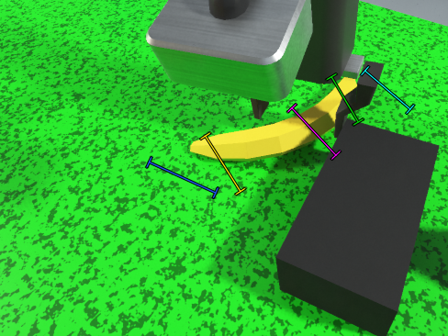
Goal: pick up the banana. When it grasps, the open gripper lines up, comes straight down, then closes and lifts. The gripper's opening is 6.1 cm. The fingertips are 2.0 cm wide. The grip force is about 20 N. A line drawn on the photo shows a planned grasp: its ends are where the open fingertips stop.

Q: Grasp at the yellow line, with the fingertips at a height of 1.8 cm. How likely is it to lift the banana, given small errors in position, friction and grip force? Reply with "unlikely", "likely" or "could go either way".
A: unlikely
